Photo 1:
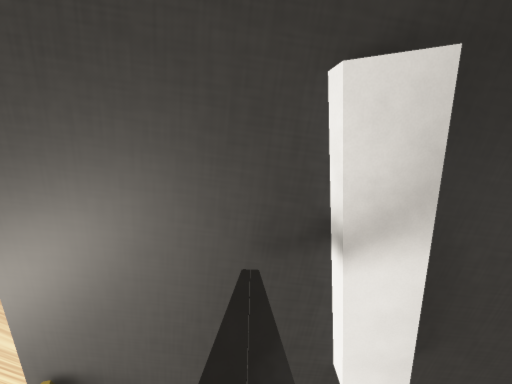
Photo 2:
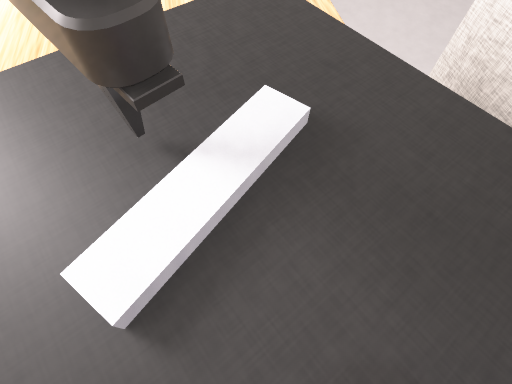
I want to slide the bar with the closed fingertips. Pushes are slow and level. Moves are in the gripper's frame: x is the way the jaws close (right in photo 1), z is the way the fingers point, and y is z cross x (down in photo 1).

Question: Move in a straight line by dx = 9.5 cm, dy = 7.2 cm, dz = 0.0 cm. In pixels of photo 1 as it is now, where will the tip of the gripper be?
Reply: (403, 374)

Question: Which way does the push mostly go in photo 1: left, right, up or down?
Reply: right

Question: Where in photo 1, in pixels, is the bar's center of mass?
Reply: (376, 257)

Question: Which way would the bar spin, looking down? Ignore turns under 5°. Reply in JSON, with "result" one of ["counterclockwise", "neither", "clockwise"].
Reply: {"result": "counterclockwise"}

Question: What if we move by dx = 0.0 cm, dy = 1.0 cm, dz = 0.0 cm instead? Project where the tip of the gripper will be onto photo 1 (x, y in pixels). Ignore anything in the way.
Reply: (249, 288)

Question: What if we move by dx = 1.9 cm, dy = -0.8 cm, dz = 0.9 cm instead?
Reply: (288, 250)

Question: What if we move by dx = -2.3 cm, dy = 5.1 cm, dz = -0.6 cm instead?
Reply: (205, 358)

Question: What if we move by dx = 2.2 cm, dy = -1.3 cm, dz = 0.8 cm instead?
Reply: (293, 242)
